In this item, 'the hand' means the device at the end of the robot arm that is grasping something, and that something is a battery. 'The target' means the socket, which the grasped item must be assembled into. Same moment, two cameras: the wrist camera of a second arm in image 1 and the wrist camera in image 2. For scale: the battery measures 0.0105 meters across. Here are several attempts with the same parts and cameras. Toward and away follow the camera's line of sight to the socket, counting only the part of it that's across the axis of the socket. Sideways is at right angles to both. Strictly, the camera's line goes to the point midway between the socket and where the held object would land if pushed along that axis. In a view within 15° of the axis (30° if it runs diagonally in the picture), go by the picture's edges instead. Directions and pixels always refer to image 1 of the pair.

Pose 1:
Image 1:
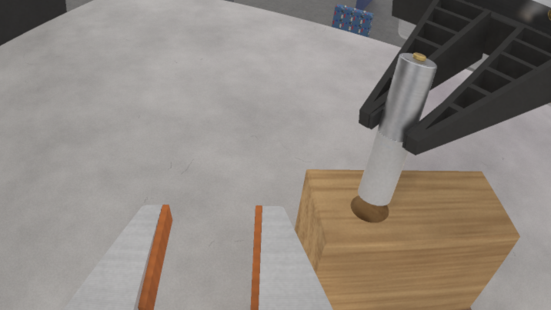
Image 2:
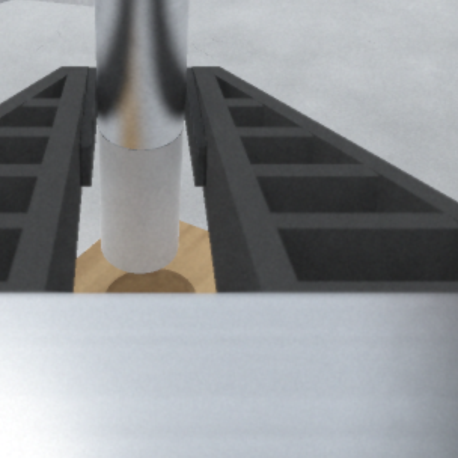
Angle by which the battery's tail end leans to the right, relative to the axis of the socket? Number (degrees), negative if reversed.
0.5

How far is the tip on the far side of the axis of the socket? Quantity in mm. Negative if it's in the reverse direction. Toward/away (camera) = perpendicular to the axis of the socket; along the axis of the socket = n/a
-2.3

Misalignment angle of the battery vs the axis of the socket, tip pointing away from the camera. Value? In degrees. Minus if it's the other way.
-9.9

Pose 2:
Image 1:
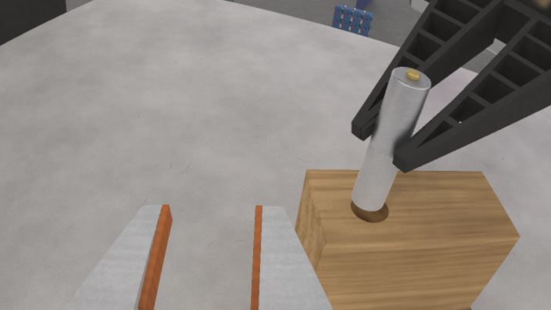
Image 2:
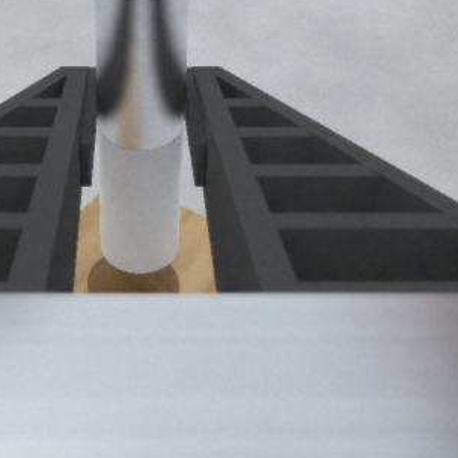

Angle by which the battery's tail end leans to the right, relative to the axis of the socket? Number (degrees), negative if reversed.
2.2

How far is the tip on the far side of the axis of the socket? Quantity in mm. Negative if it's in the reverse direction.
-1.9

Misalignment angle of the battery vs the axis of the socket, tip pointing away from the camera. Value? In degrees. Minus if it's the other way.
0.9

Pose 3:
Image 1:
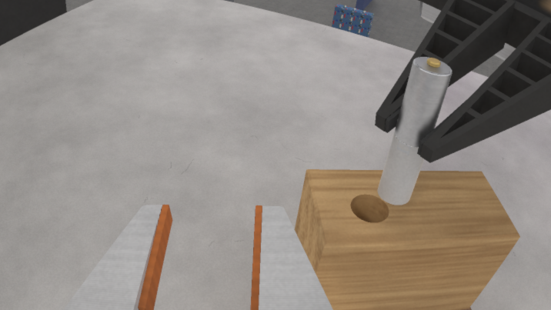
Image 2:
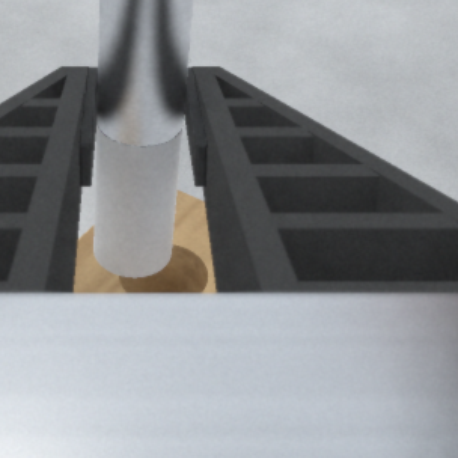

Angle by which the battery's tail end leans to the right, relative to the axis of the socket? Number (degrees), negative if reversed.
-1.7

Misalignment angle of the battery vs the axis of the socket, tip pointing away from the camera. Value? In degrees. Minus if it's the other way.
-1.1

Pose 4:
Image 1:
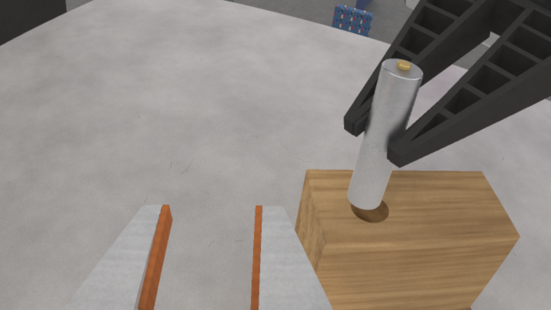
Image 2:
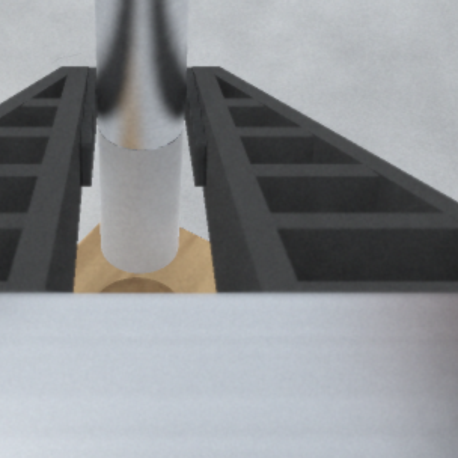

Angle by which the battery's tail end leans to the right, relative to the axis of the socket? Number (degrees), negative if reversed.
0.0

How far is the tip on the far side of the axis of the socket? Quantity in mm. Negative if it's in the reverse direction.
-4.7

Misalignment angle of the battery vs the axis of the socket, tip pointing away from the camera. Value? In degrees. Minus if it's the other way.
0.0

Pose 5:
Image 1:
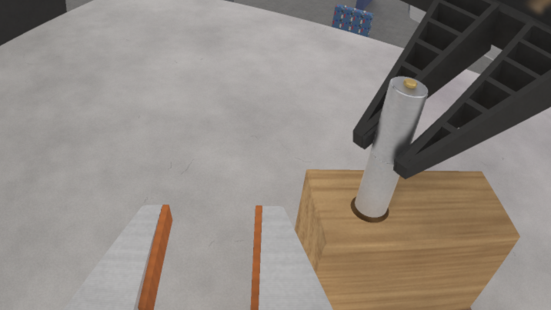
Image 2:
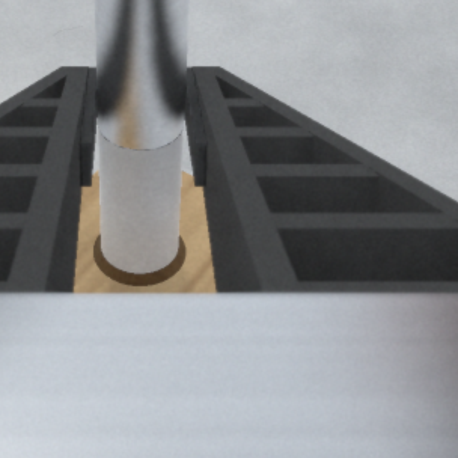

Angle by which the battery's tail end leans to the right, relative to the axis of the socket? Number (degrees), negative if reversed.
0.0

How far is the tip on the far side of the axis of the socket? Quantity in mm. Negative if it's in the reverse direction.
0.0

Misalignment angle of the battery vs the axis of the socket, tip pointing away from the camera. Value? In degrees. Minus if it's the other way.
0.0

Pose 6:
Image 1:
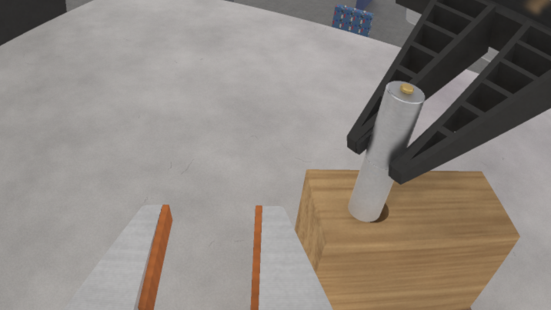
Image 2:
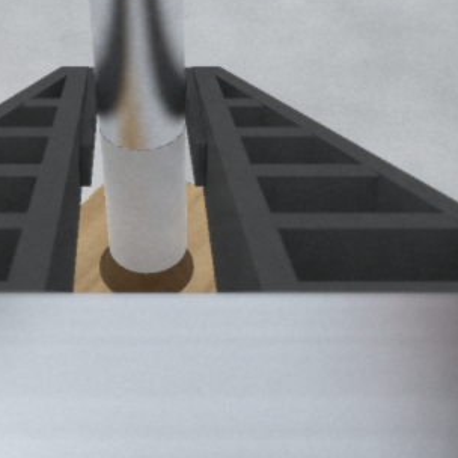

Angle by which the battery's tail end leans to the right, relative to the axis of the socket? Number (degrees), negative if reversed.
1.5

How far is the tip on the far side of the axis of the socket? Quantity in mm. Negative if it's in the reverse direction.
-2.5

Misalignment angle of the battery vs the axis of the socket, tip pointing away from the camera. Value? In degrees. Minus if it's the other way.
0.7
